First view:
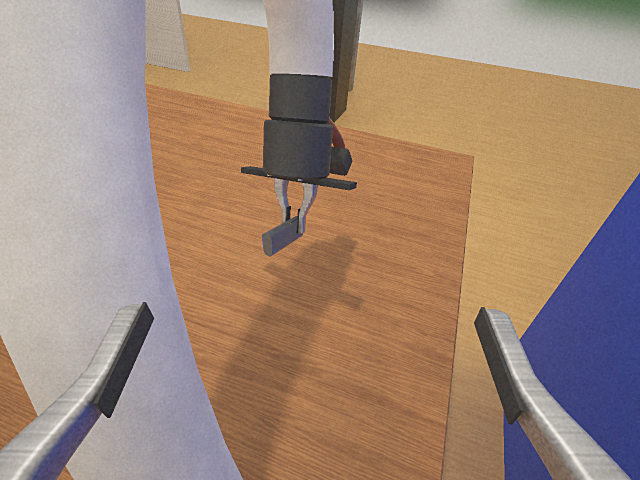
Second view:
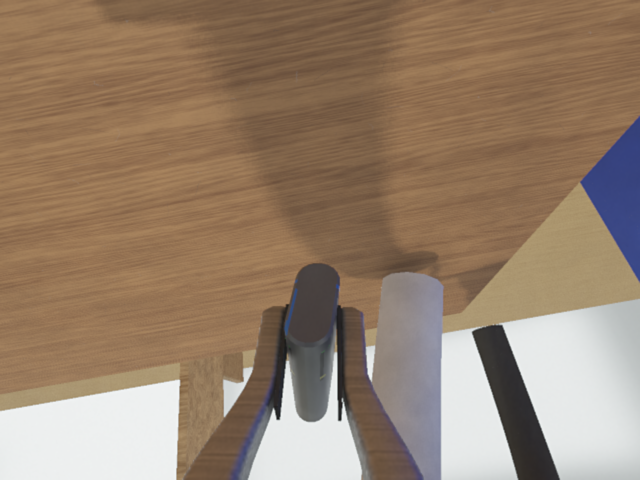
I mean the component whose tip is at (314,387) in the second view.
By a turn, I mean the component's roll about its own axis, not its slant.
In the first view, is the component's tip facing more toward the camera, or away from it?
toward
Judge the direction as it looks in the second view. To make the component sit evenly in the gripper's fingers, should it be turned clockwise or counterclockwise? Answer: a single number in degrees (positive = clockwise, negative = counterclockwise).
-8
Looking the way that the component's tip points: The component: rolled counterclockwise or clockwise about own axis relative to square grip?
clockwise
